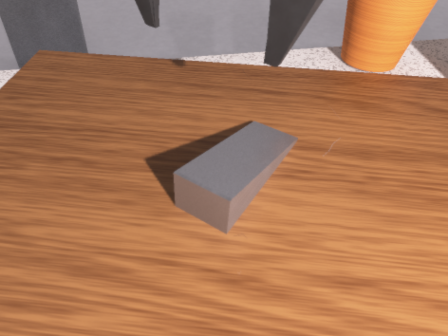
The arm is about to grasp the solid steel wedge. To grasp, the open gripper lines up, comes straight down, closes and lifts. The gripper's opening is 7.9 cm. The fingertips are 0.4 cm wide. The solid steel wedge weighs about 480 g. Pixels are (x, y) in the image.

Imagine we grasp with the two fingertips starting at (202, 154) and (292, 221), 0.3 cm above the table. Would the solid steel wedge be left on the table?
No
